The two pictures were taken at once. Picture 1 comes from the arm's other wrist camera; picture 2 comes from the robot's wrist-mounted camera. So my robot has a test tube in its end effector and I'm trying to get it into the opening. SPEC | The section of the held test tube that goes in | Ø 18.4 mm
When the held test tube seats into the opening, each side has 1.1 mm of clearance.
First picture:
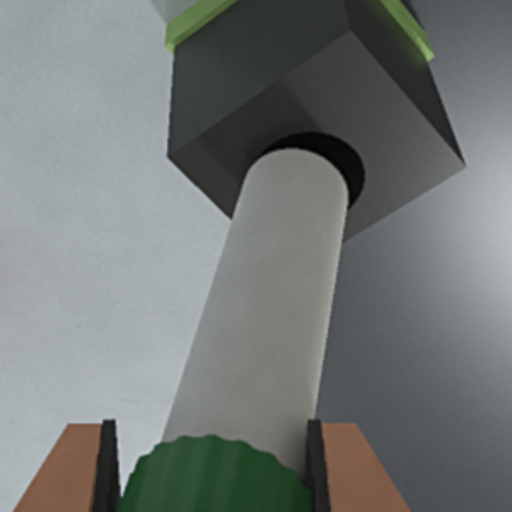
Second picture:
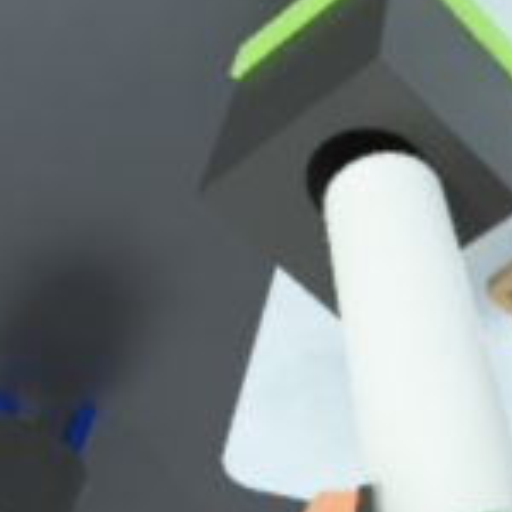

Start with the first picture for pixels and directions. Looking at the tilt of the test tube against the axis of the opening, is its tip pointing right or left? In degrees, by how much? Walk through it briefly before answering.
Tip at [296, 191]
50 mm back along its center line: [248, 392]
If it were straight, that would be at [322, 411]
The difference has a component of 70.6 px left
At about 7.41 px/mm, that's 70.6 / 7.41 = 9.5 mm
Its tail end leans asin(9.5 / 50) = 11° that way, so its tip points right
=> right, 11°
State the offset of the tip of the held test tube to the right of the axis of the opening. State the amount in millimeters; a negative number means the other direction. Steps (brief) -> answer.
Tip at [296, 191], opening at [308, 179]
Gap along the axis ≈ 4.0 mm
Pushed straight in, it lands at [294, 178]
Its miss has a component of 13.3 px left
Scale that way ≈ 5.56 px/mm
Offset = 13.3 / 5.56 = 2.4 mm
=> -2.4
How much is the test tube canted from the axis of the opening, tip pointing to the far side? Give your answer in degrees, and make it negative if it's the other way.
5
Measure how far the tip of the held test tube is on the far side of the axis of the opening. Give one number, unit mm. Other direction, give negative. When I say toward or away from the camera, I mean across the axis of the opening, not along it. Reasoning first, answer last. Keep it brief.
The first picture: tip at [296, 191], opening at [308, 179]
The second picture: tip at [383, 198], opening at [369, 182]
Let g be the gap along the axis, d the offset away from the first picture's camera, and s the offset to the right in the first picture
s ≈ -2.4 mm
In the first picture it looks 1.8 mm out along the axis: 0.59 g + 0.81 d + 0.01 s = 1.8
In the second picture it looks 2.2 mm out along the axis: 0.57 g - 0.78 d + 0.26 s = 2.2
Solving: g = 4.0 mm, d = -0.7 mm
=> -0.7
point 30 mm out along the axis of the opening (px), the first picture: [323, 292]
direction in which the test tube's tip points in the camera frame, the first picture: [0.20, -0.47, 0.86]
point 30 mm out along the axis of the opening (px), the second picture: [351, 304]
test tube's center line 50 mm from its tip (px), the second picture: [437, 446]
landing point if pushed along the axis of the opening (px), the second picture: [384, 184]
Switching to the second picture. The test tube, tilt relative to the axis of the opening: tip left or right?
left
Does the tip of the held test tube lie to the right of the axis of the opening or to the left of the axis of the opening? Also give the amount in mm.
right, 2.5 mm
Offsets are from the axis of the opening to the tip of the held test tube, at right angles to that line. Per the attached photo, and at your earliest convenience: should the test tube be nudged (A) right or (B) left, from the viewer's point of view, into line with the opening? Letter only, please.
B
